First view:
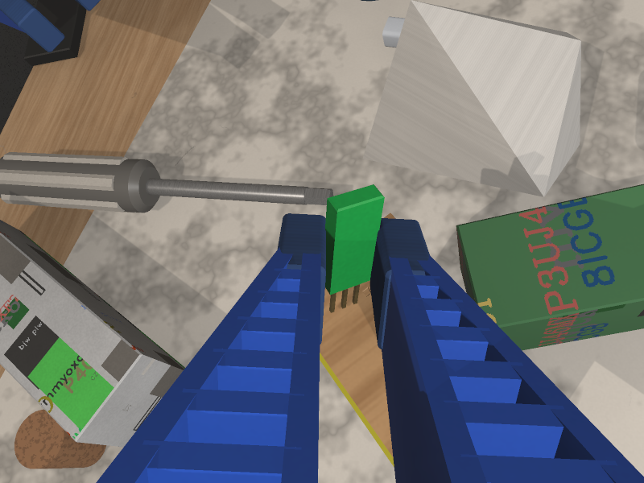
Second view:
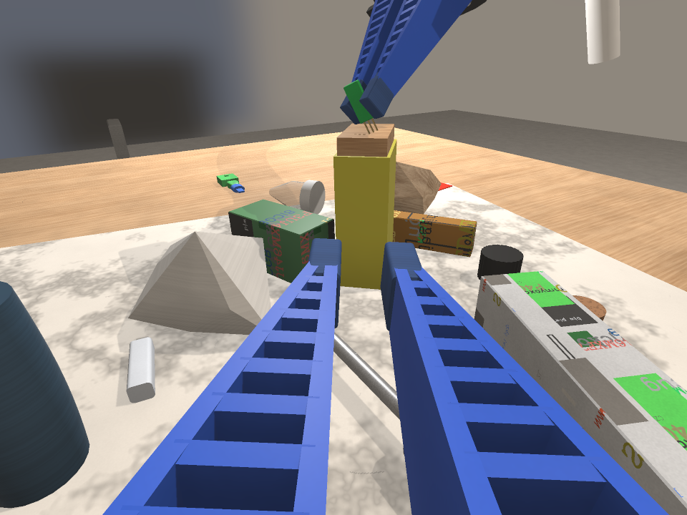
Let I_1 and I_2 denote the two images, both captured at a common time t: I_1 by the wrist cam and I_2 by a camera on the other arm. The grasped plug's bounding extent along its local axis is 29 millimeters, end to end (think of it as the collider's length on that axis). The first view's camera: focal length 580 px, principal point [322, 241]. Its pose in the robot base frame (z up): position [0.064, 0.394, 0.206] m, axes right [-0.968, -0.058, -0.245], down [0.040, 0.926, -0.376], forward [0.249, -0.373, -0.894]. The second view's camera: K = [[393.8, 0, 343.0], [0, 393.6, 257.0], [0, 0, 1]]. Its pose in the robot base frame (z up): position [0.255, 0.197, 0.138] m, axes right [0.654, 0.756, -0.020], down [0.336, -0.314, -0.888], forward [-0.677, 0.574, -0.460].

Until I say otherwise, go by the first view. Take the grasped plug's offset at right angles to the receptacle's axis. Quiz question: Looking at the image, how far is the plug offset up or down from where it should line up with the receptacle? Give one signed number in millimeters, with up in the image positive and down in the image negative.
-4.5 mm
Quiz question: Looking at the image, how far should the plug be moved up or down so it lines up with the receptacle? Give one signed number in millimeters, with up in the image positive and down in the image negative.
+4.5 mm
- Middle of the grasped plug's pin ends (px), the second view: [373, 132]
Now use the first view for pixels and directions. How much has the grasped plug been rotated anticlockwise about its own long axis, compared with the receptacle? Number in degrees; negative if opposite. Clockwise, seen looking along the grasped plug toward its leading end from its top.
-6
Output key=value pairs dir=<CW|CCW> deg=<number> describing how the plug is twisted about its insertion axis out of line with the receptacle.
dir=CW deg=6
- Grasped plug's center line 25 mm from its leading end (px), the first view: [354, 214]
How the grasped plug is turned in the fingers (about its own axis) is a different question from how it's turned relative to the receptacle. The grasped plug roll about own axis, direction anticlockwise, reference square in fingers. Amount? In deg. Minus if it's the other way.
+28
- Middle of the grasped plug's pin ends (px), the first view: [343, 306]
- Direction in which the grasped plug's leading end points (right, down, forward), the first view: [-0.04, 0.69, 0.72]
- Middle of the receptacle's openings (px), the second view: [359, 134]
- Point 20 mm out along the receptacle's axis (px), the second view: [359, 97]
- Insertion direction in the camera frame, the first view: [0.25, 0.38, 0.89]
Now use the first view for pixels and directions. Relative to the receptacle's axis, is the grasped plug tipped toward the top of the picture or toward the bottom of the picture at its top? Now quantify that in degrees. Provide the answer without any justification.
Up, 21 deg
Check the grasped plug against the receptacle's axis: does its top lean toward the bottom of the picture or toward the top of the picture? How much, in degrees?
Up, 21 deg
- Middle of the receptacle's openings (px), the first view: [377, 284]
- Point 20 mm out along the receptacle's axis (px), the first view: [358, 247]
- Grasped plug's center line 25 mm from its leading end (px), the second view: [354, 90]
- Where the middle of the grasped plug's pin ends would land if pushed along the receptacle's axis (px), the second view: [373, 134]
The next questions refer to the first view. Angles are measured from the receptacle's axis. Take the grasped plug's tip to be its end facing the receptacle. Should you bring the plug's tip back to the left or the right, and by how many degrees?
The right, 16°
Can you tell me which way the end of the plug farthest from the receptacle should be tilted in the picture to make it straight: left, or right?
Left
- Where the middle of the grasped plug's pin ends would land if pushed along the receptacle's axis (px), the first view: [344, 308]
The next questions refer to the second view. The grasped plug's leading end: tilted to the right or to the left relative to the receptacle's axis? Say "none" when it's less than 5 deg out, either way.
Right
